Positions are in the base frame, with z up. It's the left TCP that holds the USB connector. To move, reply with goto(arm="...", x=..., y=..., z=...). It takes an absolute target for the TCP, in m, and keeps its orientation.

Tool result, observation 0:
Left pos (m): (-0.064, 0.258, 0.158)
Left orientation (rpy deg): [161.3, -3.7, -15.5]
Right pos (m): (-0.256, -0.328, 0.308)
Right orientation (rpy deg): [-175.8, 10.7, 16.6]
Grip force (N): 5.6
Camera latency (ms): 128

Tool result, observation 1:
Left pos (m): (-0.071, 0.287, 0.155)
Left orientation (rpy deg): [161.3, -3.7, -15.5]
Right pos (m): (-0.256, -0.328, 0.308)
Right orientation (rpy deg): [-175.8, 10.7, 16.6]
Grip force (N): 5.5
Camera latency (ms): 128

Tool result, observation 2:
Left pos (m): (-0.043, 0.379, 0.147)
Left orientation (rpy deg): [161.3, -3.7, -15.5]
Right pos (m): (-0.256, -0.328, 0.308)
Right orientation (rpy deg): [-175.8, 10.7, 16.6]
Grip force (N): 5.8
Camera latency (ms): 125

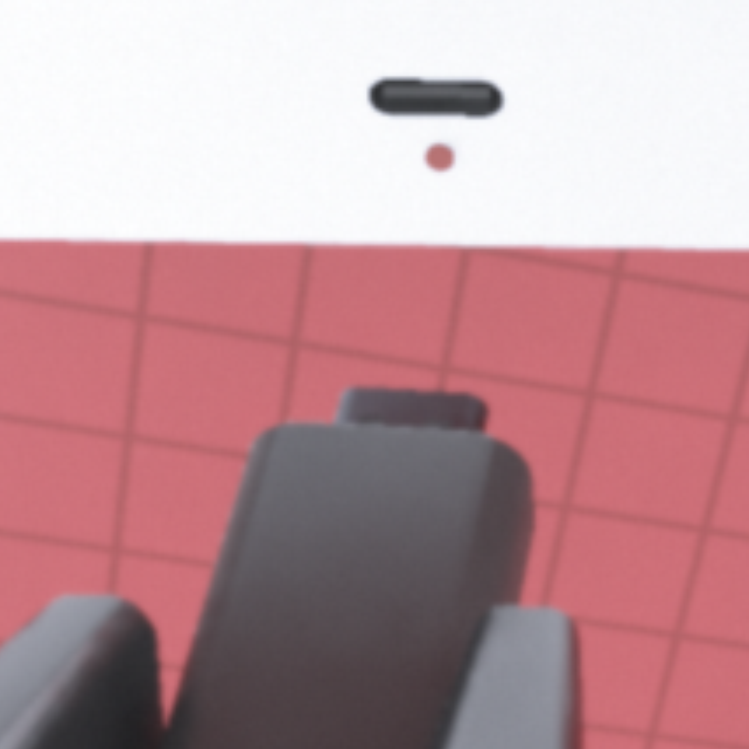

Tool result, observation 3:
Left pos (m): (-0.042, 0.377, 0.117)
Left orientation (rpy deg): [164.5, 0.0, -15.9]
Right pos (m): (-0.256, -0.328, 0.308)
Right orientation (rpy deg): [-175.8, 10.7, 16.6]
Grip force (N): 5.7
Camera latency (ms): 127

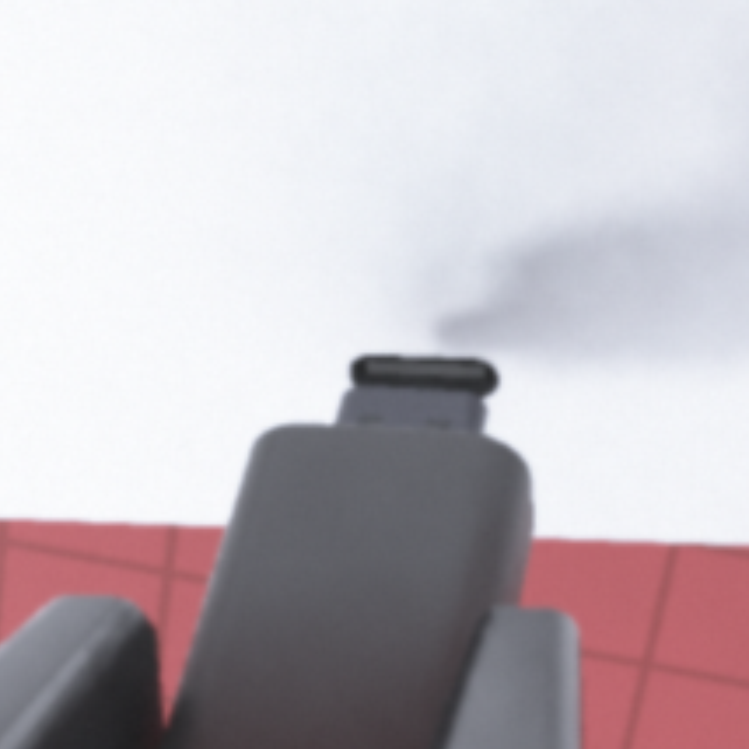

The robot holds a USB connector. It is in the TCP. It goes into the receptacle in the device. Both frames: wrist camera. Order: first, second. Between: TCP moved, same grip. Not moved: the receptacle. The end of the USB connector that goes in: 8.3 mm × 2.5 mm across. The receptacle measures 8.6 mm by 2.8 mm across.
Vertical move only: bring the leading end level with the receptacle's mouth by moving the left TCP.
goto(arm="left", x=-0.042, y=0.377, z=0.113)
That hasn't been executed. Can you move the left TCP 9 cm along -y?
goto(arm="left", x=-0.042, y=0.287, z=0.117)
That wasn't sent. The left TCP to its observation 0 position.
goto(arm="left", x=-0.064, y=0.258, z=0.158)
